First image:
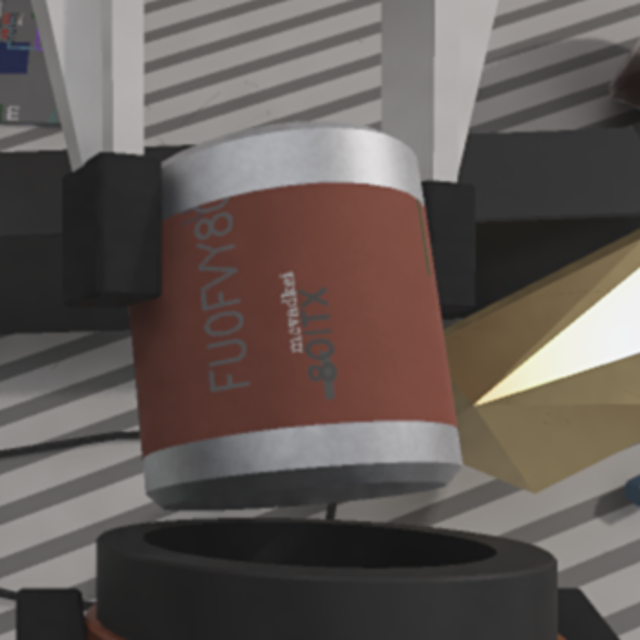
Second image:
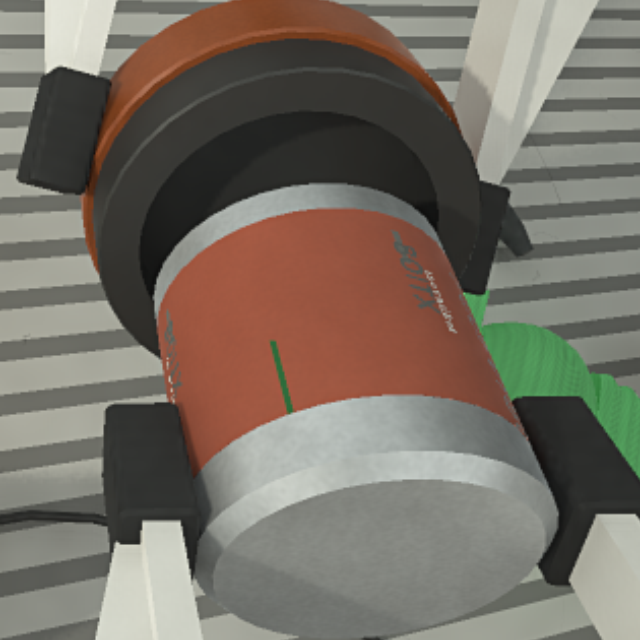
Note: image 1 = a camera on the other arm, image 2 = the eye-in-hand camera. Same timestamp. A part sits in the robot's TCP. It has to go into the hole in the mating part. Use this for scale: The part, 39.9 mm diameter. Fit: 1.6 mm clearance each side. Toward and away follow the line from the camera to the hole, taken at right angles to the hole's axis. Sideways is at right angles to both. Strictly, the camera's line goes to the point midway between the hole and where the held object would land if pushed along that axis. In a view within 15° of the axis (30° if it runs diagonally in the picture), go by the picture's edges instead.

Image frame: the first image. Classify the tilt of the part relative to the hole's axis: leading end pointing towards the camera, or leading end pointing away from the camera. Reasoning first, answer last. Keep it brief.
If it were straight, the part would be seen about 85° from end-on
It's seen about 94° from end-on
Its back end leans 94 - 85 = 9° away from the camera, so its leading end points towards the camera
So: towards

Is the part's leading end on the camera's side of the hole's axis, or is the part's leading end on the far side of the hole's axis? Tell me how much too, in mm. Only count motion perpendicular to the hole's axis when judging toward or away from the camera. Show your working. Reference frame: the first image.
The first image: leading end at [298, 498], hole at [309, 540]
The second image: leading end at [292, 279], hole at [287, 244]
Let g be the gap along the axis, d the offset away from the first image's camera, and s the offset to the right in the first image
s ≈ -1.4 mm
In the first image it looks 5.5 mm out along the axis: 0.99 g + 0.13 d = 5.5
In the second image it looks -1.1 mm across the axis (right is positive): -0.87 d - 0.49 s = -1.1
Solving: g = 5.3 mm, d = 2.1 mm
So: 2.1 mm to the far side

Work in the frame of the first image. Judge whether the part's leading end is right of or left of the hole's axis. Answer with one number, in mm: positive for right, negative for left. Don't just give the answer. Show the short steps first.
Leading end at [298, 498], hole at [309, 540]
Gap along the axis ≈ 5.3 mm
Pushed straight in, it lands at [298, 538]
Its miss has a component of 11.0 px left
Scale that way ≈ 8.02 px/mm
Offset = 11.0 / 8.02 = 1.4 mm
So: -1.4
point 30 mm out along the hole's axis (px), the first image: [309, 309]
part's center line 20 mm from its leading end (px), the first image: [281, 351]
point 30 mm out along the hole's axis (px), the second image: [343, 381]
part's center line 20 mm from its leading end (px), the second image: [324, 392]
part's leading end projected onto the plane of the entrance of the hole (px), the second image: [284, 258]
